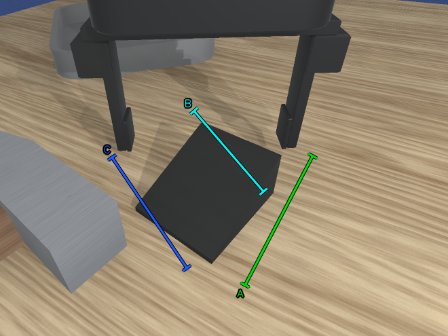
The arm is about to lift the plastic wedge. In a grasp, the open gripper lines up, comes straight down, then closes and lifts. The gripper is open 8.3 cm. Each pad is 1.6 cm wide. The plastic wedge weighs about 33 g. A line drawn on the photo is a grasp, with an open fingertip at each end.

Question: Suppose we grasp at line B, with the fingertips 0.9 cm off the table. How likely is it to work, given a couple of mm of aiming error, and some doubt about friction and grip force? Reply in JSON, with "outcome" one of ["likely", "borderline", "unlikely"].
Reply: {"outcome": "unlikely"}
